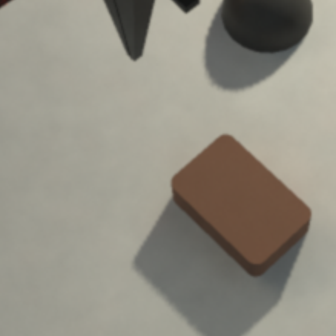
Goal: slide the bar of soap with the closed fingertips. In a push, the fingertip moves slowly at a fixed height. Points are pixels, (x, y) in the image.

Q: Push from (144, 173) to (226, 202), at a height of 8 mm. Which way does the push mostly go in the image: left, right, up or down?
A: right

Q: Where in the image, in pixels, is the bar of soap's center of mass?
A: (240, 204)

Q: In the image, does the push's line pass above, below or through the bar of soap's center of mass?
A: Through it

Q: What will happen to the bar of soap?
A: It slides along with almost no turn.
